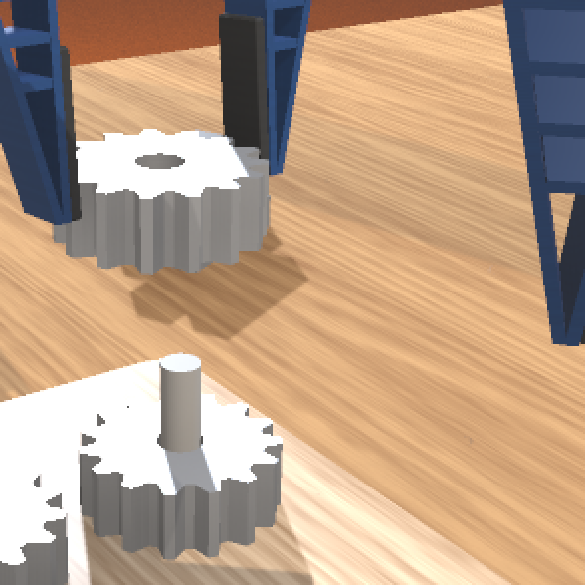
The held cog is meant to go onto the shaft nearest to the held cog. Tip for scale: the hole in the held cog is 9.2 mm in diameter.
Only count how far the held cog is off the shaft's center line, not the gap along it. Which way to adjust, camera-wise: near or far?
Near.
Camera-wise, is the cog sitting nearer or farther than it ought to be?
farther
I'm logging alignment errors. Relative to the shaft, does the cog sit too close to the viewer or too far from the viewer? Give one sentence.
It sits too far from the viewer.
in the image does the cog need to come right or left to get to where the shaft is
right
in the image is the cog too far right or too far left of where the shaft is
too far left
